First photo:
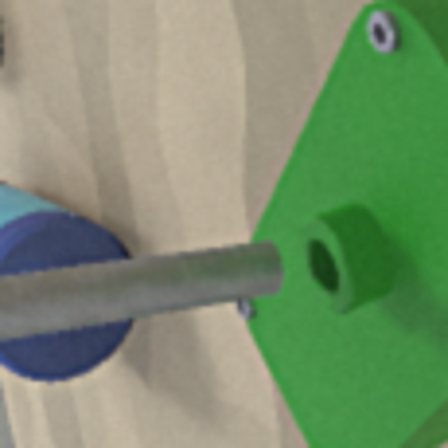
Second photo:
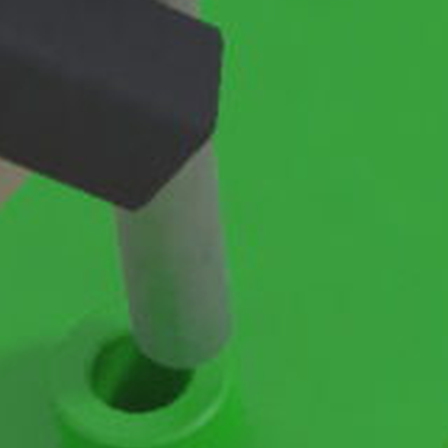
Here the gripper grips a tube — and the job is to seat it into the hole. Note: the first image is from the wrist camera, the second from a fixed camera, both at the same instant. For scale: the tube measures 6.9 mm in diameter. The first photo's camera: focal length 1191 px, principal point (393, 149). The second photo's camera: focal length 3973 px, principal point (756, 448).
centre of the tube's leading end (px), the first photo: (270, 267)
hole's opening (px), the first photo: (322, 267)
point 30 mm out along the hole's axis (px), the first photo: (98, 355)
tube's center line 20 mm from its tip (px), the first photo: (117, 290)
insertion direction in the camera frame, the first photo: [0.81, -0.28, 0.51]
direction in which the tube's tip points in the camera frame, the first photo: [0.83, -0.08, 0.55]
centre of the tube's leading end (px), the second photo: (182, 323)
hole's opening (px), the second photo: (140, 369)
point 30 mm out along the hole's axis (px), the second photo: (86, 89)
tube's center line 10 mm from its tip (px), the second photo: (173, 258)
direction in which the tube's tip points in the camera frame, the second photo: [-0.07, 0.40, 0.91]
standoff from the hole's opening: 5.5 mm
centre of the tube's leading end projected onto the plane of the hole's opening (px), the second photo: (190, 370)
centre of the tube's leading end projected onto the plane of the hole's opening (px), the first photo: (307, 253)

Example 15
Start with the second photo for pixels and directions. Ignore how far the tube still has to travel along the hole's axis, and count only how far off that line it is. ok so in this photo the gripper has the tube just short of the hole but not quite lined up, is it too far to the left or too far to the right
too far to the right

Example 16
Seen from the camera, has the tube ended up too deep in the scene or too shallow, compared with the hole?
Too shallow

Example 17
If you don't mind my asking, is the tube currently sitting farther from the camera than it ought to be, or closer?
closer

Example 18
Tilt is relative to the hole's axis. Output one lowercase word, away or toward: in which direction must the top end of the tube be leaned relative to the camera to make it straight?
away
